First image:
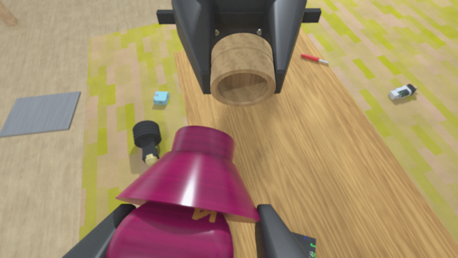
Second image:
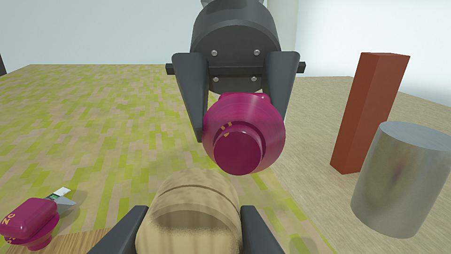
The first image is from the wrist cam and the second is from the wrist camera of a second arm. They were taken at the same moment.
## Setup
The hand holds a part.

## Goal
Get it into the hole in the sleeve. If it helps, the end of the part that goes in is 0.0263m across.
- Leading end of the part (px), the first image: (205, 137)
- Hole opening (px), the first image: (242, 90)
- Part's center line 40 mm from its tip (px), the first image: (185, 237)
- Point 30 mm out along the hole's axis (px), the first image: (244, 143)
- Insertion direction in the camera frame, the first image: [-0.01, -0.91, 0.42]
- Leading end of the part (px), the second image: (236, 154)
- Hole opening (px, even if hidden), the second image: (197, 205)
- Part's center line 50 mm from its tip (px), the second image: (244, 127)
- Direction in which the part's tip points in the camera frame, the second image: [-0.15, 0.28, -0.95]
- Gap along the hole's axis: 30.8 mm
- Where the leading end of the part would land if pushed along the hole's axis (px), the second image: (240, 185)
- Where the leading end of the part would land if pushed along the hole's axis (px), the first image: (208, 80)
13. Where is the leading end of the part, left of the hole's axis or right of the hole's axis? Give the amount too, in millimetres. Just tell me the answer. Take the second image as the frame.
Right, 17.1 mm
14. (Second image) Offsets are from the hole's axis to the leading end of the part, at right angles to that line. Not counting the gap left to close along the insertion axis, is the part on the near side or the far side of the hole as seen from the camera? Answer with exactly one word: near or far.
near
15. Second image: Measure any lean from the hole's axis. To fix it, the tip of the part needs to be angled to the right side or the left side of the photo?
It needs to be angled to the right side.
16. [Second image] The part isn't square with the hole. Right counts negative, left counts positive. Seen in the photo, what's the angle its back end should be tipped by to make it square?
9°
